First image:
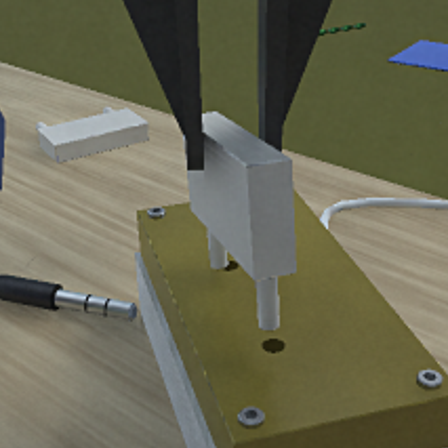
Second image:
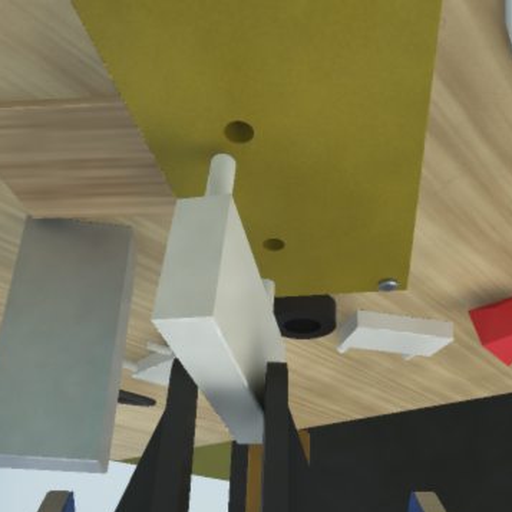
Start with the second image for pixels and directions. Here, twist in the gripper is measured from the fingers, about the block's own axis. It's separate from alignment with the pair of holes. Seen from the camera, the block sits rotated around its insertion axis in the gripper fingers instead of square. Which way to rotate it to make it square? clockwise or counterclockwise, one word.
clockwise
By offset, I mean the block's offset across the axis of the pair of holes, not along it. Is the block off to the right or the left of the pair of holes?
It's off to the left.
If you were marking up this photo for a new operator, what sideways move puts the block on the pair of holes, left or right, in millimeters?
Right, 2.1 mm
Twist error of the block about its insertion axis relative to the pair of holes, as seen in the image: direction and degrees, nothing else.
counterclockwise 2°
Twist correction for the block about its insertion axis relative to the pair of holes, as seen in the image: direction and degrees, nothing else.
clockwise 2°
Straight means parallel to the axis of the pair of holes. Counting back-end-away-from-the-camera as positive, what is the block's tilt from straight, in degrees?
-8 degrees
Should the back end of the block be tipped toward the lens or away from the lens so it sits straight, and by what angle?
Away from the lens, 8°
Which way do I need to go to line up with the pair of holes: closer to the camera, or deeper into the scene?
Closer to the camera.
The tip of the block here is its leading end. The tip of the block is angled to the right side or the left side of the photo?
It is angled to the right side.
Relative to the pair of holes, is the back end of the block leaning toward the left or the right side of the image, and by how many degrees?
Toward the left side, 3 degrees
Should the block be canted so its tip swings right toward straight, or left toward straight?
Left
